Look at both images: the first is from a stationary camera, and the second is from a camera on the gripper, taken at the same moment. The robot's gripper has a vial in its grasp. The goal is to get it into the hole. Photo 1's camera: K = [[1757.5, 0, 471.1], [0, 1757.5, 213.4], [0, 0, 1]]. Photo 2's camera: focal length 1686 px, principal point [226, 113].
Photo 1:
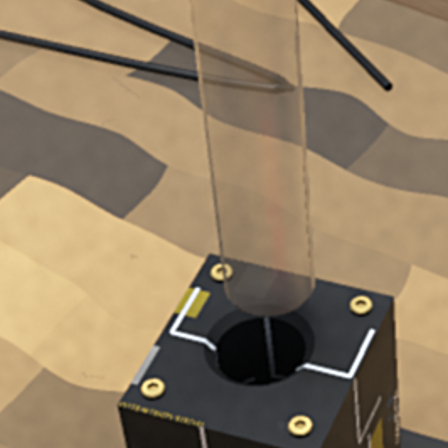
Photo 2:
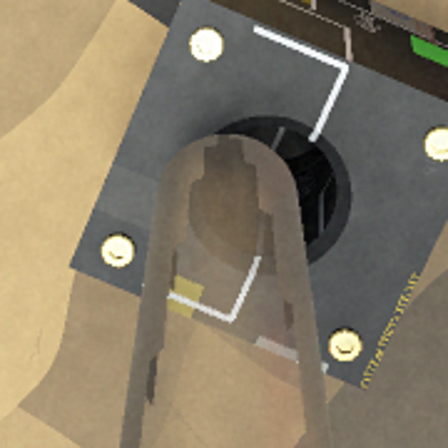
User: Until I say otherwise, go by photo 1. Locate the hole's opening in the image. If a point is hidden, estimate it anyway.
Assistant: [259, 344]
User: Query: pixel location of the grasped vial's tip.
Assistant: [270, 284]
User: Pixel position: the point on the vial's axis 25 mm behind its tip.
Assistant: [262, 200]
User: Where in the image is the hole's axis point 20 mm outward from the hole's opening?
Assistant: [251, 277]
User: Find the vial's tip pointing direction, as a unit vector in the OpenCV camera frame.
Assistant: [-0.02, 0.69, 0.73]
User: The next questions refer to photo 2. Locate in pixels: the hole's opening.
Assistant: [267, 196]
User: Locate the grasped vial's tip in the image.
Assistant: [226, 200]
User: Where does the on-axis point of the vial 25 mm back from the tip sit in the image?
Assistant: [226, 262]
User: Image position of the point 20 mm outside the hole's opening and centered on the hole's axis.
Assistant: [263, 243]
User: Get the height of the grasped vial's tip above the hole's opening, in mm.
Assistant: 12
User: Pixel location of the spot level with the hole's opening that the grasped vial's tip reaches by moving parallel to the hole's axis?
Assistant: [231, 173]
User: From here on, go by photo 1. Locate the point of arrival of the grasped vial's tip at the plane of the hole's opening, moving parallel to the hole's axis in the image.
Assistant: [274, 325]
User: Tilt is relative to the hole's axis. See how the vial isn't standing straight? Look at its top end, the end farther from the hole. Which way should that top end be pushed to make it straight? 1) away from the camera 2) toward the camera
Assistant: 1
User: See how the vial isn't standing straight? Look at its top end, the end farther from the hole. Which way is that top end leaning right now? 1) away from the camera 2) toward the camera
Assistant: 2
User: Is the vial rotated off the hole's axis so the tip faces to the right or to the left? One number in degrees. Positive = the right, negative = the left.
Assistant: -1
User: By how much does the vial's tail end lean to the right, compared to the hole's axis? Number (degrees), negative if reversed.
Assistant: +1
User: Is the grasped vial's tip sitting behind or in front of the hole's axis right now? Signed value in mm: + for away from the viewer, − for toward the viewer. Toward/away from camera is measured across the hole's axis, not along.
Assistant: +5
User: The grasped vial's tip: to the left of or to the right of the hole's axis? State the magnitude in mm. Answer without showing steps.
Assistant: 4 mm right
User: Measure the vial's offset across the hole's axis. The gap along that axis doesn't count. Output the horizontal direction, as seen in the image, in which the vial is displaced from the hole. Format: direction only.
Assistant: right
